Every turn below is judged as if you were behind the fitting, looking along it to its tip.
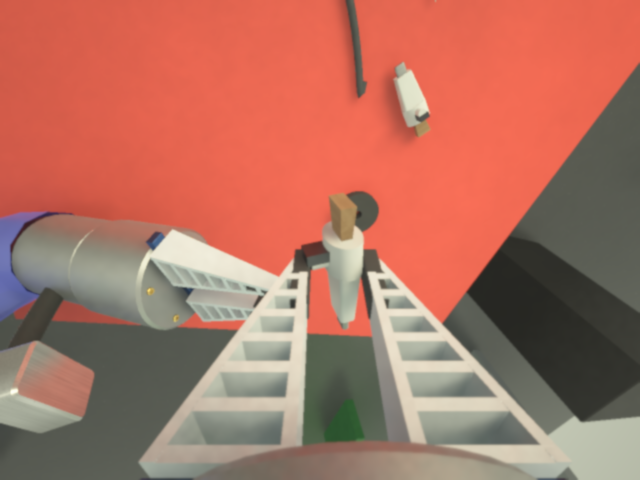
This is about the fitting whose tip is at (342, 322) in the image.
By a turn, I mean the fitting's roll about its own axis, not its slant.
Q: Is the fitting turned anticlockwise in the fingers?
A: Yes
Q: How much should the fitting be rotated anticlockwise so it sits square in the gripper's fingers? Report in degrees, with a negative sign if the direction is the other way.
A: -18.1
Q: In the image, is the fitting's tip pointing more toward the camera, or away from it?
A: Away
